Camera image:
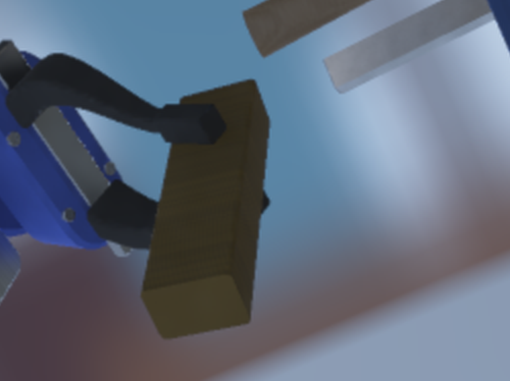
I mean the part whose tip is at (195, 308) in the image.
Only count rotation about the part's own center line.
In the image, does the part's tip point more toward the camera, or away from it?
Toward
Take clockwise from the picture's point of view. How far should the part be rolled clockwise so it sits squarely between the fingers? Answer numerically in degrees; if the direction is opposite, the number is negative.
-8
